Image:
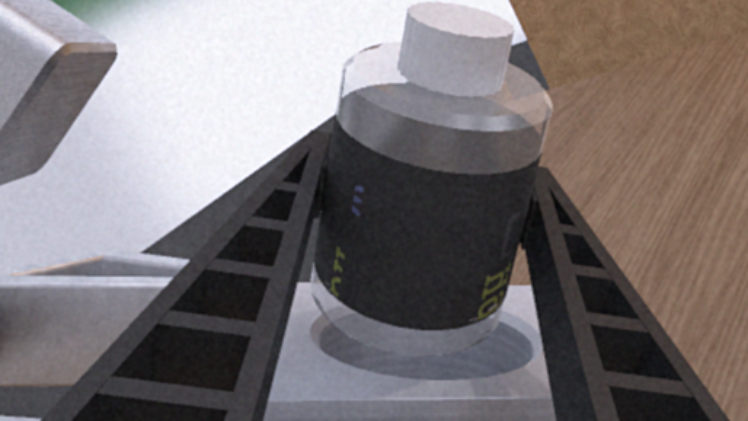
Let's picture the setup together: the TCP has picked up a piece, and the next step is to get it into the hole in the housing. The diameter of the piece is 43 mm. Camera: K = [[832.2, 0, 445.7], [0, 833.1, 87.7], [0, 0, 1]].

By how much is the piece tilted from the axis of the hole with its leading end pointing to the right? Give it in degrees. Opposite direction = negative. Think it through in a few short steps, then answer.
Leading end at (405, 298)
50 mm back along its center line: (446, 93)
If it were straight, that would be at (419, 75)
The difference has a component of 27.8 px to the right
At about 4.73 px/mm, that's 27.8 / 4.73 = 5.9 mm
Its back end leans asin(5.9 / 50) = 7° that way, so its leading end points to the left
Answer: -7
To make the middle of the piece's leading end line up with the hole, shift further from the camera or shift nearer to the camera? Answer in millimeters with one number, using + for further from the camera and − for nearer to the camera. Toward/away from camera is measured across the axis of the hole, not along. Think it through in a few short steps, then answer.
Leading end at (405, 298), hole at (427, 332)
Gap along the axis ≈ 9.2 mm
Pushed straight in, it lands at (403, 338)
Its miss has a component of 7.1 px nearer to the camera
Scale that way ≈ 1.57 px/mm
Offset = 7.1 / 1.57 = 4.5 mm
Answer: 4.5
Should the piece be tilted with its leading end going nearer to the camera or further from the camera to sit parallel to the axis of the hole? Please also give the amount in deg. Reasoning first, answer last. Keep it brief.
If it were straight, the piece would be seen about 72° from end-on
It's seen about 55° from end-on
Its back end leans 72 - 55 = 17° nearer to the camera, so its leading end points further from the camera
Answer: 17° nearer
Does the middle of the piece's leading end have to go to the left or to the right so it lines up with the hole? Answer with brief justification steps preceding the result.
Leading end at (405, 298), hole at (427, 332)
Gap along the axis ≈ 9.2 mm
Pushed straight in, it lands at (403, 338)
Its miss has a component of 23.2 px to the left
Scale that way ≈ 4.4 px/mm
Offset = 23.2 / 4.4 = 5.3 mm
Answer: Right
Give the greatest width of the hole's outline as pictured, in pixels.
214
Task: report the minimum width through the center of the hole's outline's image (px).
76
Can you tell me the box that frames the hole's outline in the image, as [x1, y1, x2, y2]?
[319, 298, 533, 375]
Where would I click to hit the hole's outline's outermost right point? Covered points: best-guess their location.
(533, 338)
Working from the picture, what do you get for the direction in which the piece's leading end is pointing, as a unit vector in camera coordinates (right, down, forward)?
[-0.18, 0.92, 0.35]
